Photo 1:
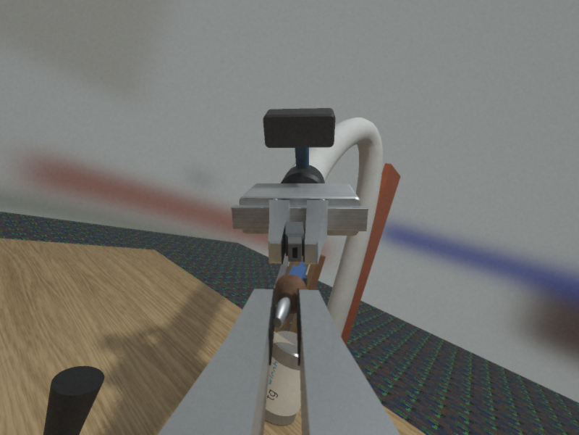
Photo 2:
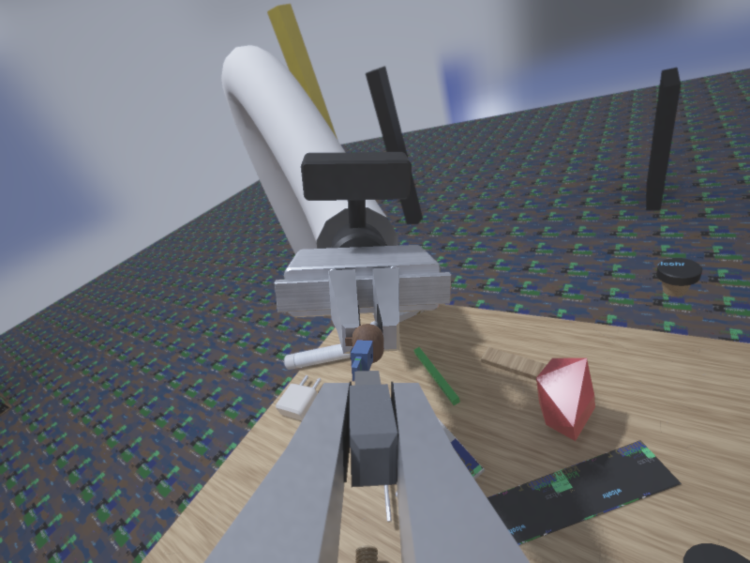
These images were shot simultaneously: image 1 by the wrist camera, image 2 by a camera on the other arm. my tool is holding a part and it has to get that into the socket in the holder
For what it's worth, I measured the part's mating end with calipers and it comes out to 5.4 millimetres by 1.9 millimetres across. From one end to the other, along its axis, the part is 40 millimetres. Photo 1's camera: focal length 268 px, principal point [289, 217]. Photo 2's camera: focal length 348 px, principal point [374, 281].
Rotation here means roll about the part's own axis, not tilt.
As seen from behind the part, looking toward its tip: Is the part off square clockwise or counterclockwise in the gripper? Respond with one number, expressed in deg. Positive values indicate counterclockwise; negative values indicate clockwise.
0
